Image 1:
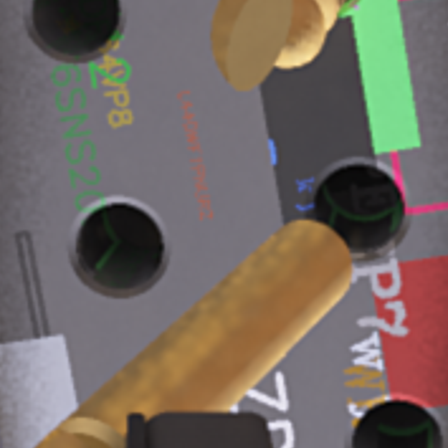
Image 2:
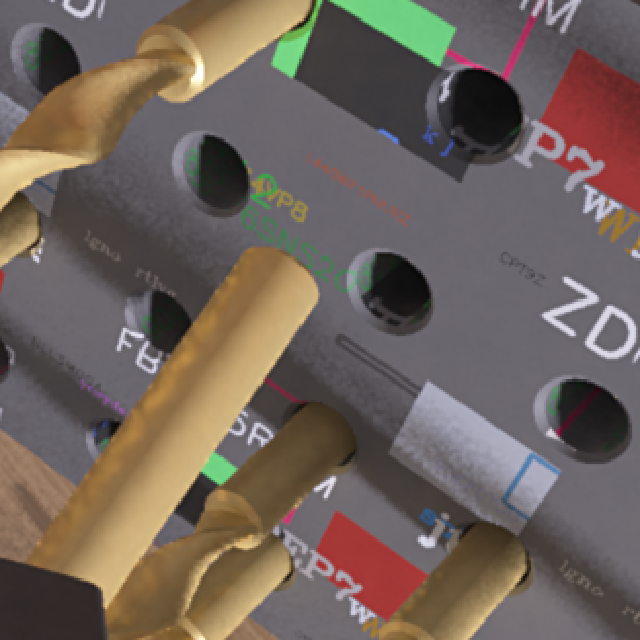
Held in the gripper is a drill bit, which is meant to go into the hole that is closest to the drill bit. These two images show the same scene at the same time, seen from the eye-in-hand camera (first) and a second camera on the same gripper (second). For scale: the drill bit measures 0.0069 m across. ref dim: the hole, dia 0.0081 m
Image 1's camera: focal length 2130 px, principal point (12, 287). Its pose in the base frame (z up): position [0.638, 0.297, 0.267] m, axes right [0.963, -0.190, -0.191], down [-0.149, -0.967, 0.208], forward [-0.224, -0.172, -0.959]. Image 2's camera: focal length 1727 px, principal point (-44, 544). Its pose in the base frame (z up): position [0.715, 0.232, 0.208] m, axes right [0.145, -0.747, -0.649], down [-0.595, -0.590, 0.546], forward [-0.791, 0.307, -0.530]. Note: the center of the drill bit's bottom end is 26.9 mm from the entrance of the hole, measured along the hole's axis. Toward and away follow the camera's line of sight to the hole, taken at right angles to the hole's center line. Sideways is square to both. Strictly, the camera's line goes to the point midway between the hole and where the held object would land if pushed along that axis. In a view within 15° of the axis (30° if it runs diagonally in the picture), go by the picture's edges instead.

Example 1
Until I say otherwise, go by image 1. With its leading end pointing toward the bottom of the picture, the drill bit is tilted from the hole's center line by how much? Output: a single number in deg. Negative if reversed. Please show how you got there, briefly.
Leading end at (312, 260)
20 mm back along its center line: (204, 362)
If it were straight, that would be at (295, 319)
The difference has a component of 52.2 px toward the bottom of the picture
At about 14.4 px/mm, that's 52.2 / 14.4 = 3.6 mm
Its rear end leans asin(3.6 / 20) = 10° that way, so its leading end points toward the top of the picture
Final answer: -10
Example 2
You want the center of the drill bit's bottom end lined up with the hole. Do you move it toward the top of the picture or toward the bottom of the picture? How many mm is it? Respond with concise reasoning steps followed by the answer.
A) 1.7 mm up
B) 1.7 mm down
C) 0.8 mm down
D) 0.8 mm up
Leading end at (312, 260), hole at (358, 210)
Gap along the axis ≈ 26.9 mm
Pushed straight in, it lands at (329, 200)
Its miss has a component of 8.7 px toward the top of the picture
Scale that way ≈ 11.23 px/mm
Offset = 8.7 / 11.23 = 0.8 mm
Final answer: C
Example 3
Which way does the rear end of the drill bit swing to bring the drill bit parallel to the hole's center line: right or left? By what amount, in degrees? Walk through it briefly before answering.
Leading end at (312, 260)
20 mm back along its center line: (204, 362)
If it were straight, that would be at (295, 319)
The difference has a component of 91.4 px left
At about 14.86 px/mm, that's 91.4 / 14.86 = 6.2 mm
Its rear end leans asin(6.2 / 20) = 18° that way, so its leading end points right
Final answer: Right, 18°
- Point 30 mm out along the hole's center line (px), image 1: (343, 280)
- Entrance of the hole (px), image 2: (475, 115)
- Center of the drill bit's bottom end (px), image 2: (284, 271)
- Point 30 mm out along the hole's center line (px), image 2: (284, 276)
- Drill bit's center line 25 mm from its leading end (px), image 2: (112, 516)
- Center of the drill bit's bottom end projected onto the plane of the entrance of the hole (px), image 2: (453, 128)
